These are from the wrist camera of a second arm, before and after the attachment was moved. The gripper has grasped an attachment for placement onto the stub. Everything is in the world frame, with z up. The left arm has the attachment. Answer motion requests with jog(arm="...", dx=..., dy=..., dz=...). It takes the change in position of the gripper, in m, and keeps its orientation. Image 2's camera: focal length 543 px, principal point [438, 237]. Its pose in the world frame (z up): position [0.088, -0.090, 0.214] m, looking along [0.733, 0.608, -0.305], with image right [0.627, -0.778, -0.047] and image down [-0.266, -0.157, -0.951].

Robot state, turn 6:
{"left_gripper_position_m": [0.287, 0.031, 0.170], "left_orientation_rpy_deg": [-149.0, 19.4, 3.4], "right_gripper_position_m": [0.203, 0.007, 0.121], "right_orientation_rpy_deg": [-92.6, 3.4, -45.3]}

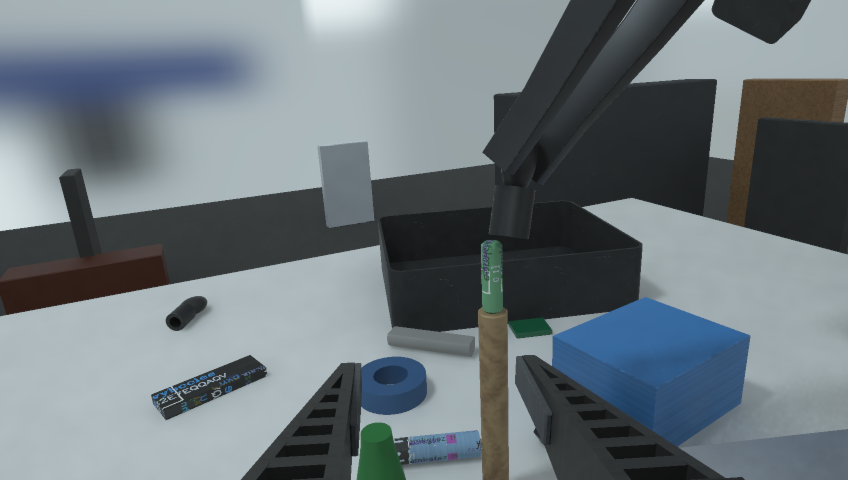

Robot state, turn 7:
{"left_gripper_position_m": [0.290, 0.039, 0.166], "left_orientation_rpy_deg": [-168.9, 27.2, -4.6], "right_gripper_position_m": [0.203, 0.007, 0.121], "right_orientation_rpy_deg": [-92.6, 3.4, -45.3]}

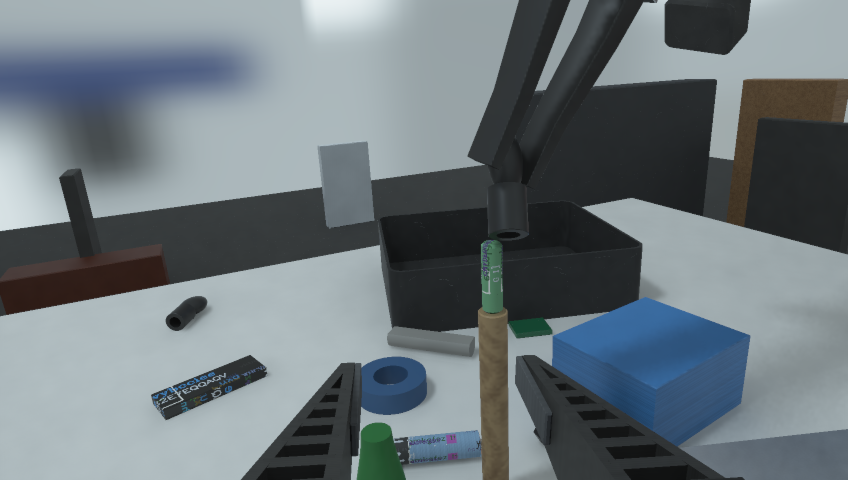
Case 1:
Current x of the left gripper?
0.290 m
